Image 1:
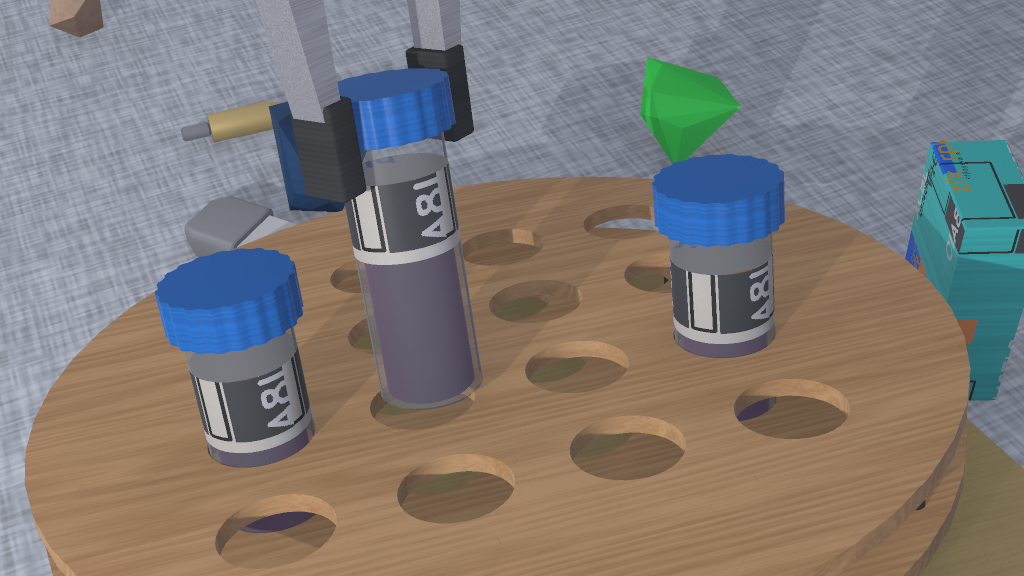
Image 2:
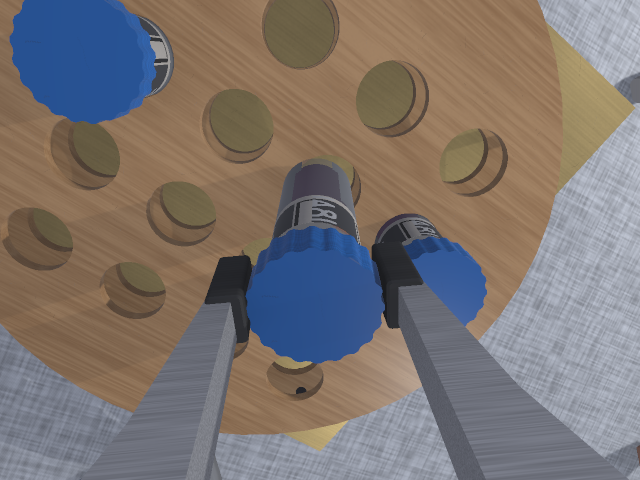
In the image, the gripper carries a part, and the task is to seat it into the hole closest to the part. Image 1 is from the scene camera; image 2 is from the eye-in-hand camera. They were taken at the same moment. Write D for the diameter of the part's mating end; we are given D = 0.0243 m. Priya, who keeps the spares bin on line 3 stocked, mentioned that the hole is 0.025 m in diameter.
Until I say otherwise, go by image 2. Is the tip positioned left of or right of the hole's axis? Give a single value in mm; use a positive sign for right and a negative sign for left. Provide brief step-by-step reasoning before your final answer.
Tip at [316, 190], hole at [326, 189]
Gap along the axis ≈ 1.2 mm
Pushed straight in, it lands at [316, 189]
Its miss has a component of 10.1 px left
Scale that way ≈ 2.76 px/mm
Offset = 10.1 / 2.76 = 3.7 mm
So: -3.7

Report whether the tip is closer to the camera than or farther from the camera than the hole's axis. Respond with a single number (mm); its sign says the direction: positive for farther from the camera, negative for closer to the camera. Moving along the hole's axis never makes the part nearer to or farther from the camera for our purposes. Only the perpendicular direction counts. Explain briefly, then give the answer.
Image 2: tip at [316, 190], hole at [326, 189]
Image 1: tip at [432, 389], hole at [422, 400]
Let g be the gap along the axis, d the offset away from image 2's camera, and s the offset to the right in image 2
s ≈ -3.6 mm
In image 2 it looks -0.5 mm out along the axis: 0.28 g + 0.96 d + 0.04 s = -0.5
In image 1 it looks 2.3 mm out along the axis: 0.86 g + 0.3 d - 0.41 s = 2.3
Solving: g = 1.2 mm, d = -0.7 mm
So: -0.7

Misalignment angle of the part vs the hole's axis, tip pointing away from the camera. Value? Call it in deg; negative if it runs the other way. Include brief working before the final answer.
Tip at [316, 190]
50 mm back along its center line: [315, 257]
If it were straight, that would be at [325, 243]
The difference has a component of 12.2 px farther from the camera
At about 3.52 px/mm, that's 12.2 / 3.52 = 3.5 mm
Its rear end leans asin(3.5 / 50) = 4° that way, so its tip points closer to the camera
So: -4

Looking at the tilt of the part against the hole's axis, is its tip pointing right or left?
right

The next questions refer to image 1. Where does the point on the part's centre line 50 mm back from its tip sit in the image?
[397, 188]

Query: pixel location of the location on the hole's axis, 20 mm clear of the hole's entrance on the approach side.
[410, 326]

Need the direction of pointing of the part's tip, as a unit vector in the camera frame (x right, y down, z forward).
[0.14, 0.93, 0.35]

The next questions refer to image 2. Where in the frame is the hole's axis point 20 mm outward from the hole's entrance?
[331, 206]

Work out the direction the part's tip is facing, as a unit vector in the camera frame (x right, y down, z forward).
[0.00, -0.46, 0.89]

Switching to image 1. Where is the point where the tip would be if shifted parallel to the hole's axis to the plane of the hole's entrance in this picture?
[433, 393]

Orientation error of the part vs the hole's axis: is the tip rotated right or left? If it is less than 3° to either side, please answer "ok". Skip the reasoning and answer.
ok

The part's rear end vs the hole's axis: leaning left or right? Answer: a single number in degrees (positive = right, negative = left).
-1

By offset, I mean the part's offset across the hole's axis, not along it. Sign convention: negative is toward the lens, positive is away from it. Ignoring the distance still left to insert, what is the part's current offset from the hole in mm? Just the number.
2.5

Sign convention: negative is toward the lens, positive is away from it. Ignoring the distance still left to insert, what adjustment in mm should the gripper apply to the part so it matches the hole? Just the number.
-2.5
